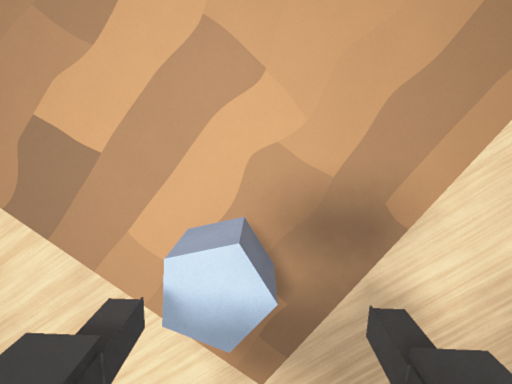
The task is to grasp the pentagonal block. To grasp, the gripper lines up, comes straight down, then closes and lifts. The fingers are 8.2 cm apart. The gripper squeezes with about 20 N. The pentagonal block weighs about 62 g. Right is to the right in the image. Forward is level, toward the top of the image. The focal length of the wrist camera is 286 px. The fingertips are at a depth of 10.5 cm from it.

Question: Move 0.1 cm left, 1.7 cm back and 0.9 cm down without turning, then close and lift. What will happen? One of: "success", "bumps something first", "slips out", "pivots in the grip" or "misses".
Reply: misses

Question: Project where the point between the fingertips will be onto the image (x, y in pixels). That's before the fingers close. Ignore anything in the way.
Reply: [254, 339]

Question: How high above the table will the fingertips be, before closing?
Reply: 4.6 cm

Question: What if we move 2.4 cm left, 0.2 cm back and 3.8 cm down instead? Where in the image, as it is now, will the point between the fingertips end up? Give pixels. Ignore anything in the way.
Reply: [208, 271]

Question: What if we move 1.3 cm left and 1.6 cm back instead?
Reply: [222, 353]

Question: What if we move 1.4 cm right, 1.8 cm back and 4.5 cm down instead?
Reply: [283, 294]

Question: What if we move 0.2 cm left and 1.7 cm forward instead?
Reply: [250, 274]

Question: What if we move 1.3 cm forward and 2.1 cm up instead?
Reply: [253, 321]

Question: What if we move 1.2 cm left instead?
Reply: [222, 316]

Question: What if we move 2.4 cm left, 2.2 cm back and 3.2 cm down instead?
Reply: [208, 316]
